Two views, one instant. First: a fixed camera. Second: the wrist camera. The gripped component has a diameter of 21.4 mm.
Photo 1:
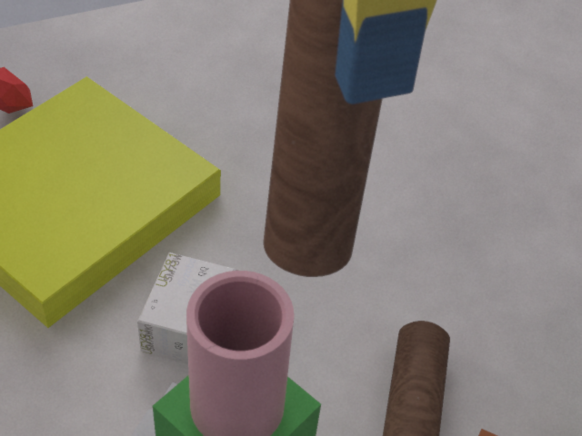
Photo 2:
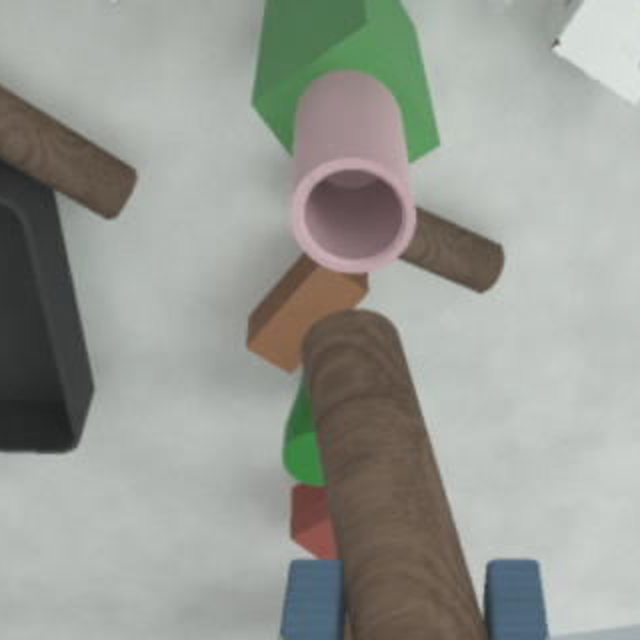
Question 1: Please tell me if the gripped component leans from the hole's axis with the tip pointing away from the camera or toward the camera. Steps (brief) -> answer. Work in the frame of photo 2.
If it were straight, the gripped component would be seen about 37° from end-on
It's seen about 42° from end-on
Its rear end leans 42 - 37 = 5° away from the camera, so its tip points toward the camera
Answer: Toward
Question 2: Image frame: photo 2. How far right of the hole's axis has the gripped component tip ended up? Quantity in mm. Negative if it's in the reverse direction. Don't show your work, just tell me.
-2.1
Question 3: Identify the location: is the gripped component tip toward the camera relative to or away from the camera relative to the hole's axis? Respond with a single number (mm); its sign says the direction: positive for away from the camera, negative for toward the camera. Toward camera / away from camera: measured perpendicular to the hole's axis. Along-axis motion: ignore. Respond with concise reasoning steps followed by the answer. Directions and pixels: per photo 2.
Photo 2: tip at [349, 342], hole at [353, 218]
Photo 1: tip at [307, 251], hole at [240, 313]
Let g be the gap along the axis, d the offset away from photo 2's camera, and s the offset to the right in photo 2
s ≈ -2.1 mm
In photo 2 it looks 25.2 mm out along the axis: 0.49 g + 0.87 d + 0.01 s = 25.2
In photo 1 it looks 15.5 mm across the axis (right is positive): 0.97 d - 0.25 s = 15.5
Solving: g = 24.1 mm, d = 15.4 mm
Answer: 15.4
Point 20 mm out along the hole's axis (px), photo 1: [241, 265]
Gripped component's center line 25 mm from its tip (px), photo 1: [319, 169]
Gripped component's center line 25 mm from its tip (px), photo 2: [369, 427]
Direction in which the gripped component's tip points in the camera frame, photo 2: [-0.22, -0.77, 0.60]
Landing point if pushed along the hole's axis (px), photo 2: [347, 279]
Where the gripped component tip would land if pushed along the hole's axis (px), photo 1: [300, 308]
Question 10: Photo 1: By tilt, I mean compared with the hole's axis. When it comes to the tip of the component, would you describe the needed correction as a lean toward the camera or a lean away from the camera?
Away
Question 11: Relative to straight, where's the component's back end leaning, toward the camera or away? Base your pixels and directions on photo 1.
It's leaning away from the camera.
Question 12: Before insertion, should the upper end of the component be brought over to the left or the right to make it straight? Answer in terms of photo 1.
left
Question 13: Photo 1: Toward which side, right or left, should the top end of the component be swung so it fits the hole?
left
